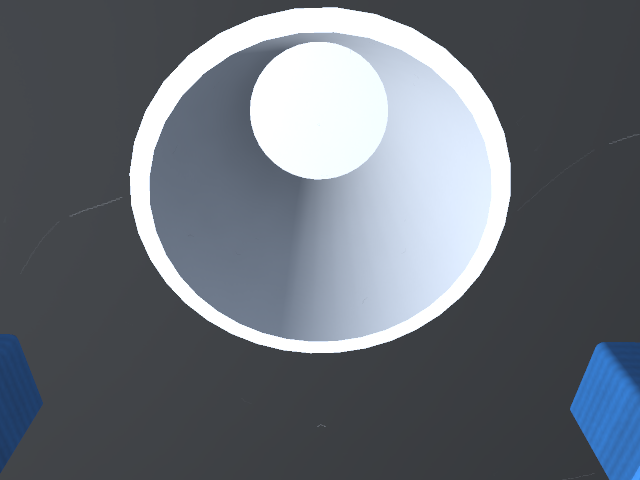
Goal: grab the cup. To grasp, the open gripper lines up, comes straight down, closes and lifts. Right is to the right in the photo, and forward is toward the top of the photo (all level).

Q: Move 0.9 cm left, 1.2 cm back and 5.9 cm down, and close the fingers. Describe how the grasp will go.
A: A finger catches its edge, and pushes it aside.

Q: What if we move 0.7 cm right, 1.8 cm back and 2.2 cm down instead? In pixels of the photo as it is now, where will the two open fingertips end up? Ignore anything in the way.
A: (128, 357) and (545, 362)

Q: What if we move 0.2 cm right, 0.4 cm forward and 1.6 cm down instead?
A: (75, 298) and (558, 305)

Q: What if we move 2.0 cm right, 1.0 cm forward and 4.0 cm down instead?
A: (186, 217) and (595, 224)

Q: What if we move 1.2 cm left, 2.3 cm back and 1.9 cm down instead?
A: (51, 383) and (469, 388)
